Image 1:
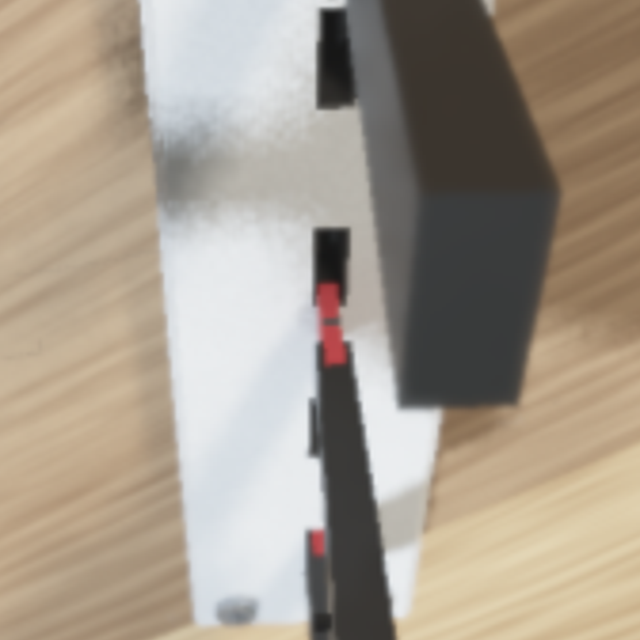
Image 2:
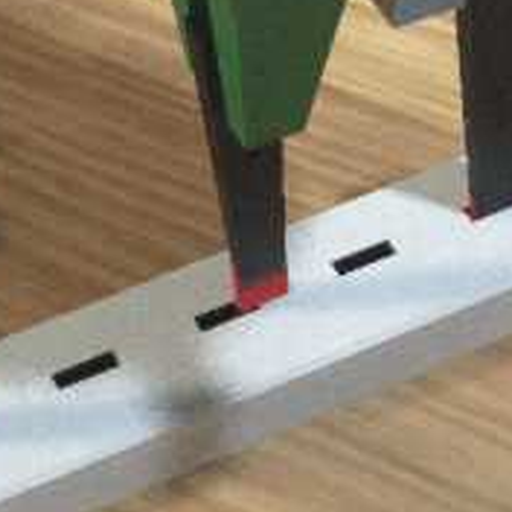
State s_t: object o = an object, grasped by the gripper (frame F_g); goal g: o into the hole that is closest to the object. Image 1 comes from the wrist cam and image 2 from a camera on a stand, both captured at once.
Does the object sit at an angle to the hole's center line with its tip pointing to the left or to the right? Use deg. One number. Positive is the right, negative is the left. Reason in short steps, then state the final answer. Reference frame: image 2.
Tip at (262, 299)
30 mm back along its center line: (248, 165)
If it were straight, that would be at (248, 165)
The difference has a component of 0.0 px to the right
At about 6.86 px/mm, that's 0.0 / 6.86 = 0.0 mm
Its back end leans asin(0.0 / 30) = 0° that way
=> 0
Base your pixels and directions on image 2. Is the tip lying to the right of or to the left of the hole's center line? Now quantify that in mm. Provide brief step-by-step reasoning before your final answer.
Tip at (262, 299), hole at (227, 312)
Gap along the axis ≈ 0.1 mm
Pushed straight in, it lands at (262, 299)
Its miss has a component of 37.0 px to the right
Scale that way ≈ 6.46 px/mm
Offset = 37.0 / 6.46 = 5.7 mm
=> Right, 5.7 mm
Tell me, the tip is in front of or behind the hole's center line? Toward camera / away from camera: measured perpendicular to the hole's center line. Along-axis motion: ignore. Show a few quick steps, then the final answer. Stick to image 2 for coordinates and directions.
Image 2: tip at (262, 299), hole at (227, 312)
Image 1: tip at (326, 314), hole at (330, 268)
Let g be the gap along the axis, d the offset away from image 2's camera, and s the offset to the right in image 2
s ≈ 5.7 mm
In image 2 it looks 1.4 mm out along the axis: 0.65 g + 0.76 d - 0.01 s = 1.4
In image 1 it looks -0.9 mm across the axis (right is positive): 0.9 d - 0.44 s = -0.9
Solving: g = 0.2 mm, d = 1.8 mm
=> Behind
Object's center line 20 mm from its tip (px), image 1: (344, 476)
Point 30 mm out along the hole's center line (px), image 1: (361, 529)
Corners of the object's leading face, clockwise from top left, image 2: (237, 305), (283, 285), (288, 293), (241, 312)
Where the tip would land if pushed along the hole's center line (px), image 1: (326, 312)
